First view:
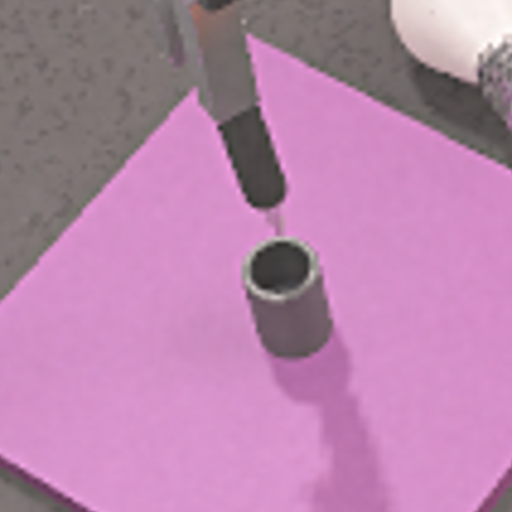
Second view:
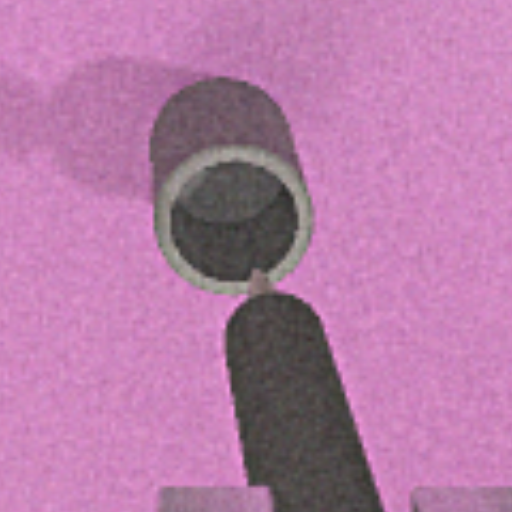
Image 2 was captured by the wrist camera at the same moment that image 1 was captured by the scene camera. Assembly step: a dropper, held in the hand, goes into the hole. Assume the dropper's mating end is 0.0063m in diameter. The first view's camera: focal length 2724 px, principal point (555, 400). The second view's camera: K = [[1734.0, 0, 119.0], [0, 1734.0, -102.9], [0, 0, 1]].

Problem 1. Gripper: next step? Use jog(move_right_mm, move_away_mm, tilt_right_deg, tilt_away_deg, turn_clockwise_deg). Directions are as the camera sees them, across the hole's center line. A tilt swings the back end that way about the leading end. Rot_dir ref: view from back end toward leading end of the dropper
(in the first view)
jog(-2.0, -2.8, 3, 1, 0)
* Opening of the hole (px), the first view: (279, 267)
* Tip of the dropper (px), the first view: (282, 236)
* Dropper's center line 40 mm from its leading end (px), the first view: (241, 125)
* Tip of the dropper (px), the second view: (257, 274)
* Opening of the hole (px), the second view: (234, 222)
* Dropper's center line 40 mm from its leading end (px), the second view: (303, 458)
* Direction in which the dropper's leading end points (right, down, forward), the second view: [-0.01, -0.13, 0.99]
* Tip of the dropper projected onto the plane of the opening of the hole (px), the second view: (252, 248)
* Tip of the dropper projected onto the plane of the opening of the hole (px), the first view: (286, 254)
